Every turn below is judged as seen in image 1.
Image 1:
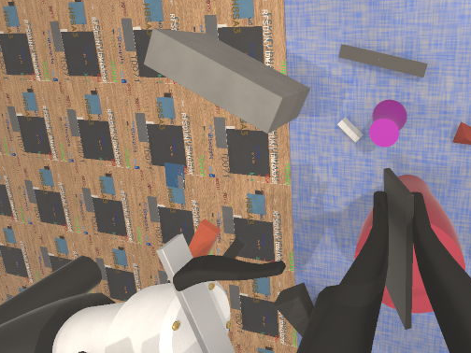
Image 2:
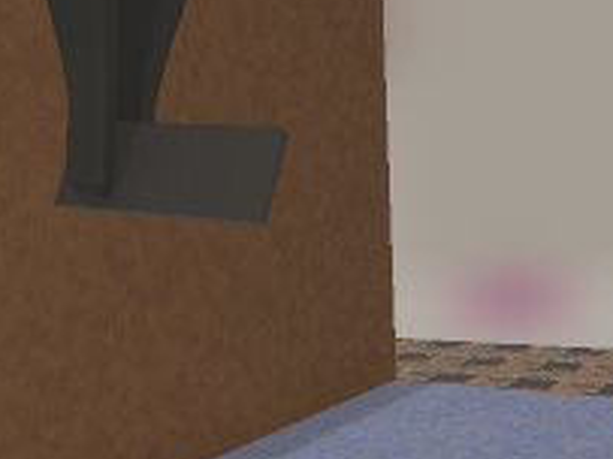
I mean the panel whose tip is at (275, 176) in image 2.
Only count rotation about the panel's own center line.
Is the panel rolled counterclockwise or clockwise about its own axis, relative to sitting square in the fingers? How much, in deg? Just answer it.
counterclockwise, 20°
